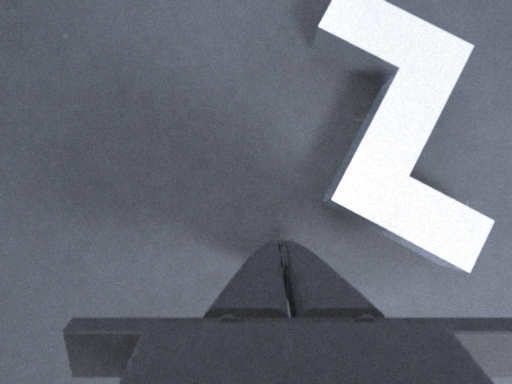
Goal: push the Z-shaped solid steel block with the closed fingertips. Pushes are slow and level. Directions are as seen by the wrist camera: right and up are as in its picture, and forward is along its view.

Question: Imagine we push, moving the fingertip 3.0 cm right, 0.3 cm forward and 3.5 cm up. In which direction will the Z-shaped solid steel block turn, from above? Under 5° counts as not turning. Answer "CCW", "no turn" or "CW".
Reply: no turn
